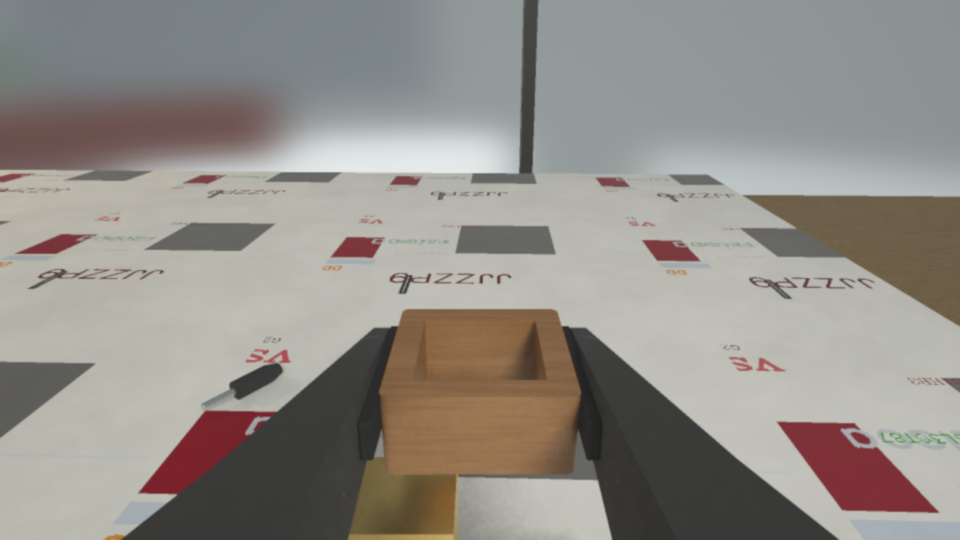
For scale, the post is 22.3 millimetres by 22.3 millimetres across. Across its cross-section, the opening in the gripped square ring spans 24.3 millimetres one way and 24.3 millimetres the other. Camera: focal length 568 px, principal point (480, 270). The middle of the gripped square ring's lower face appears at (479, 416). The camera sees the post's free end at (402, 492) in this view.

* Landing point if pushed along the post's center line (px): (479, 471)
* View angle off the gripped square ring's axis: 54°
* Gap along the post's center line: 14.3 mm
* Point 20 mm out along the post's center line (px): (397, 412)
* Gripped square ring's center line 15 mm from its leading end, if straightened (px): (479, 354)
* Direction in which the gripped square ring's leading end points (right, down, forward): [0.00, 0.93, 0.37]
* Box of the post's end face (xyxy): [337, 456, 457, 534]
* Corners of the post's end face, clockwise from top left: (360, 456), (457, 456), (453, 534), (337, 534)
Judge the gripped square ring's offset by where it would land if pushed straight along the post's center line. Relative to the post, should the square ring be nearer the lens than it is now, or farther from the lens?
Nearer
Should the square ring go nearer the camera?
Yes
